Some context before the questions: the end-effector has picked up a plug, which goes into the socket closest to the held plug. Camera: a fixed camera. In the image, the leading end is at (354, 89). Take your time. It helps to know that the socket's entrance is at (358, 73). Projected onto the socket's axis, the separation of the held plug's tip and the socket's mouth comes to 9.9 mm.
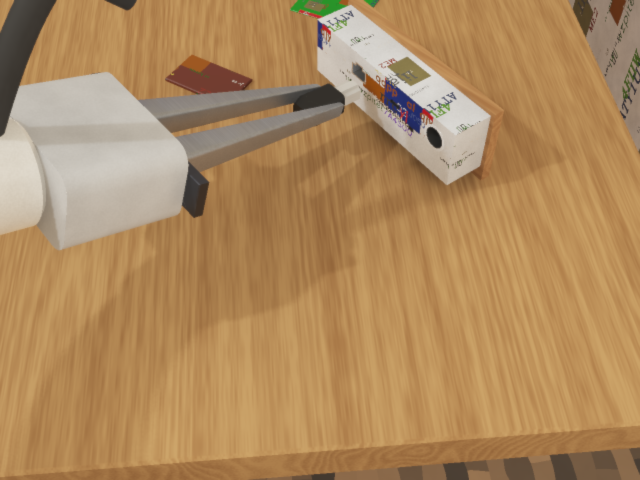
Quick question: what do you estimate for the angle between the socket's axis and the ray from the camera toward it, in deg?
61

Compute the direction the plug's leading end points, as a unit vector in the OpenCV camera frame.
[0.77, -0.43, 0.46]

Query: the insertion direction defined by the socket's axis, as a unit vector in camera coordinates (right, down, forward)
[0.81, -0.46, 0.37]

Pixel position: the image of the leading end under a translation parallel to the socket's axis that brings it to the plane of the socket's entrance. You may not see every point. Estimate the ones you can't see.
(367, 83)

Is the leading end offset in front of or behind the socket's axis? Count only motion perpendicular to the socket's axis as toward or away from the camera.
In front

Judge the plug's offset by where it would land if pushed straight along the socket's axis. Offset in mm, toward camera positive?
4.4 mm

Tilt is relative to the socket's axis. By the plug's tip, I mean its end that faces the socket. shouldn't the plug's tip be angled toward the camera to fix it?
yes

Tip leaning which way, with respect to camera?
Away from the camera.
